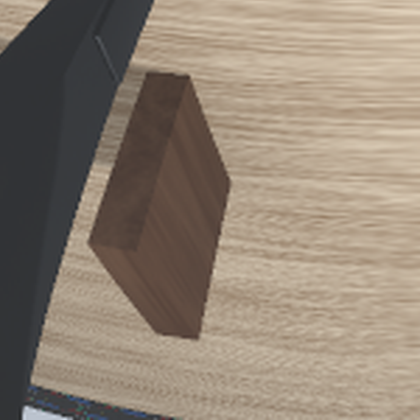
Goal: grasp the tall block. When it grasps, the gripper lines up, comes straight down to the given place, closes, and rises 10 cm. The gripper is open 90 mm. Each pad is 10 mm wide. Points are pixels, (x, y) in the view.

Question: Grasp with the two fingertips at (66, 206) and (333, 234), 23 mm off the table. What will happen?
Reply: It's held firmly, and lifts cleanly.
